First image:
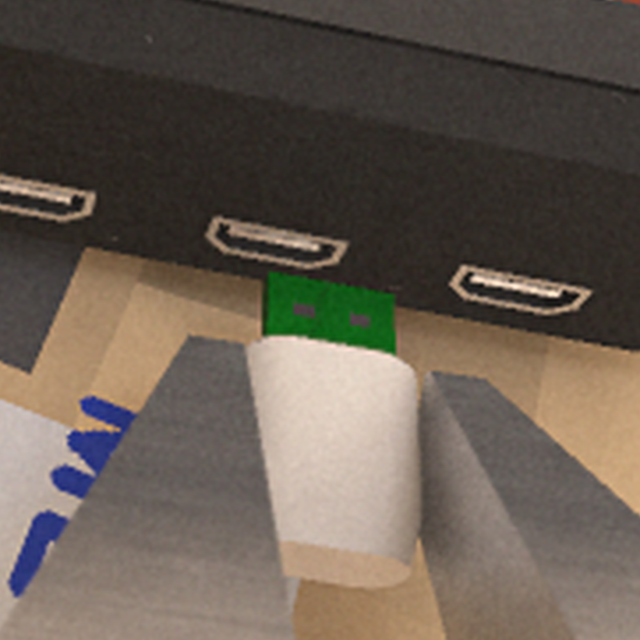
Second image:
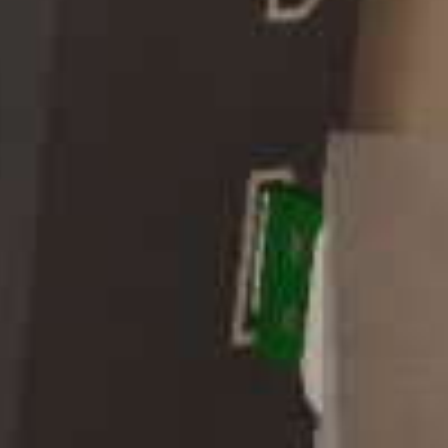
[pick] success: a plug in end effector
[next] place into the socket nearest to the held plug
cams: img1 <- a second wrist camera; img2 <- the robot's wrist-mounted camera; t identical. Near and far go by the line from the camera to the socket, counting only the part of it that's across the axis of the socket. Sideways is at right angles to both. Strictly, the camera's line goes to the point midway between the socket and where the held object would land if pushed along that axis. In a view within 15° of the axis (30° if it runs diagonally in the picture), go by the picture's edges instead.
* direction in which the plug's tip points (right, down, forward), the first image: [0.08, -0.74, 0.67]
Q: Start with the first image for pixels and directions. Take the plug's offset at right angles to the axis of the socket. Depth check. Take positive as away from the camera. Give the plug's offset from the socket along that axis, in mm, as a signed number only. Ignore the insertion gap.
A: -7
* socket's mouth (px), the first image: (274, 245)
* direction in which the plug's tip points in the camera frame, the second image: [-0.60, -0.14, 0.79]
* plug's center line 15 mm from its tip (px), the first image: (325, 418)
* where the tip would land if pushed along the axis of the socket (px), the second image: (206, 223)
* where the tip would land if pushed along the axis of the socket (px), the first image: (326, 215)
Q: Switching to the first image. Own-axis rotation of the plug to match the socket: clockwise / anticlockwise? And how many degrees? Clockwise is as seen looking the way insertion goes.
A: 0 degrees
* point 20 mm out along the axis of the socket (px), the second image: (424, 336)
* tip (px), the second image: (279, 261)
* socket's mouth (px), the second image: (269, 254)
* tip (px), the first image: (325, 291)
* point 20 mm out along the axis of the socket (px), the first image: (268, 399)
